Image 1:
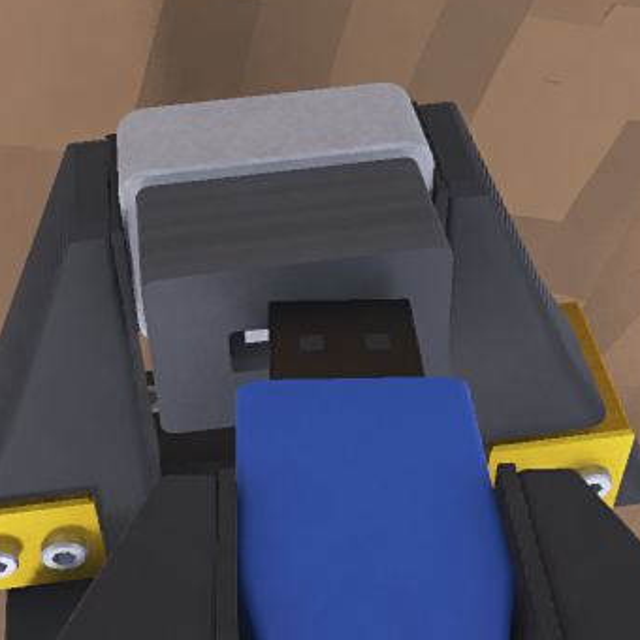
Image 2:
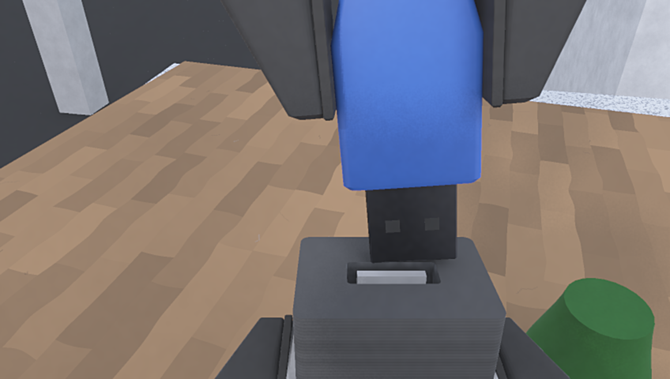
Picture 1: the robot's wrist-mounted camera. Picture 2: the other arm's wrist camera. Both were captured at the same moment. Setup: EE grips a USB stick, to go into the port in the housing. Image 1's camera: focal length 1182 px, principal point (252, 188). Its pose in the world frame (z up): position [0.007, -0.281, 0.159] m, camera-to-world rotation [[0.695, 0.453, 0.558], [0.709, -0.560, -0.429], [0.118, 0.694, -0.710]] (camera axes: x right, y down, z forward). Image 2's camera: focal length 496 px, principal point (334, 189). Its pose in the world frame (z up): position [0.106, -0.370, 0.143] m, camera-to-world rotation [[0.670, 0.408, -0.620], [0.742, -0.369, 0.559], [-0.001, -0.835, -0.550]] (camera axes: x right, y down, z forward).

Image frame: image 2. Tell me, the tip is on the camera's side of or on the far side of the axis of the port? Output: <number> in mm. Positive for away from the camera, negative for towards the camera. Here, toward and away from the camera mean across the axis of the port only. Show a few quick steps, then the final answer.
Image 2: tip at (412, 253), port at (392, 272)
Image 1: tip at (338, 318), port at (301, 344)
Let g be the gap along the axis, d the offset away from image 2's camera, and s the offset to the right in image 2
s ≈ 2.6 mm
In image 2 it looks 2.9 mm out along the axis: 0.82 g + 0.58 d - 0.01 s = 2.9
In image 1 it looks -1.5 mm out along the axis: 0.71 g - 0.68 d + 0.19 s = -1.5
Solving: g = 0.9 mm, d = 3.8 mm
=> +3.8
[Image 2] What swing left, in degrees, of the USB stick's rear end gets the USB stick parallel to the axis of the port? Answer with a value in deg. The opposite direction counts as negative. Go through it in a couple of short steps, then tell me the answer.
Tip at (412, 253)
30 mm back along its center line: (403, 36)
If it were straight, that would be at (429, 37)
The difference has a component of 26.3 px left
At about 8.51 px/mm, that's 26.3 / 8.51 = 3.1 mm
Its rear end leans asin(3.1 / 30) = 6° that way, so its tip points right
=> -6
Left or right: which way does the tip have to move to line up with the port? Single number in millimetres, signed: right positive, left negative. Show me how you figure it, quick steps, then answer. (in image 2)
Tip at (412, 253), port at (392, 272)
Gap along the axis ≈ 0.8 mm
Pushed straight in, it lands at (411, 258)
Its miss has a component of 18.4 px right
Scale that way ≈ 7.17 px/mm
Offset = 18.4 / 7.17 = 2.6 mm
=> -2.6
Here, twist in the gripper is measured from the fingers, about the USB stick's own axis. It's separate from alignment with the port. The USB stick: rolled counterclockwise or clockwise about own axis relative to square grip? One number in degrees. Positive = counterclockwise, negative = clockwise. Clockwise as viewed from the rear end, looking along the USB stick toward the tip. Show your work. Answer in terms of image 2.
Across its tip, its midline runs from (370, 256) to (454, 251)
Square in the fingers, that would run from (370, 256) to (454, 251)
So it's rolled about 0°
=> 0
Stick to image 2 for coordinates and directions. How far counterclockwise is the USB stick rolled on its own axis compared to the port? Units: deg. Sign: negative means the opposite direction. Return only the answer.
-3
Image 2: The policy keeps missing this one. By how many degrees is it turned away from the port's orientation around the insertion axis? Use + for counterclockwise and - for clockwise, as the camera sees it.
-3°
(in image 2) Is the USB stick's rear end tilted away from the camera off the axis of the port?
yes
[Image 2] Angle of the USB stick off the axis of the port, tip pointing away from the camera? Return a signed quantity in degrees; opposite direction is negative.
-3
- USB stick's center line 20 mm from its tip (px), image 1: (359, 498)
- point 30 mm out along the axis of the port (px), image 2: (406, 50)
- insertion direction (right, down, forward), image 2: [0.00, 0.90, 0.44]
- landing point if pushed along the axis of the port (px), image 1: (336, 312)
